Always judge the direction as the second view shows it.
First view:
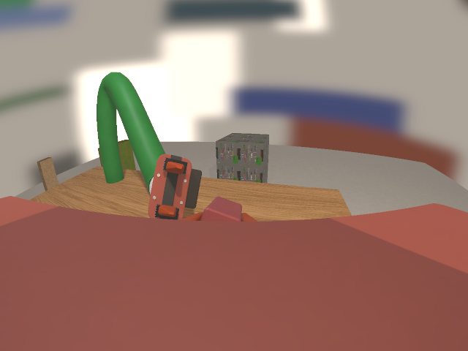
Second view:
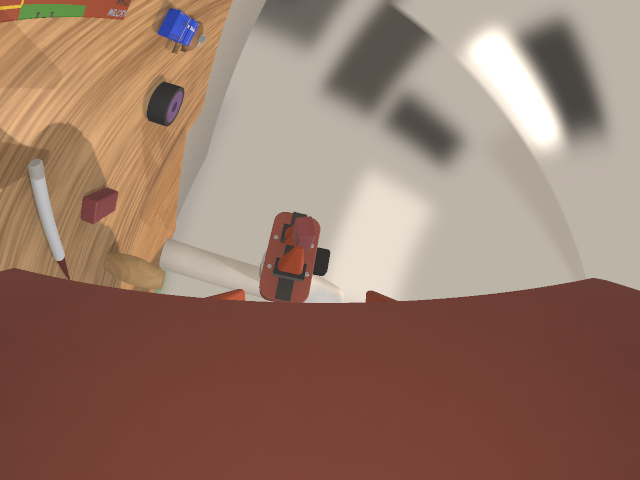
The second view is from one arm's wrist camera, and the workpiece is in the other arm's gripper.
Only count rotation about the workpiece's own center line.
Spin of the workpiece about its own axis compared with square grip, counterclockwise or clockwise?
Counterclockwise
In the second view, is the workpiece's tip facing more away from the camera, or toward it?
Toward
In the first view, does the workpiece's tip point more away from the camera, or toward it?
Away
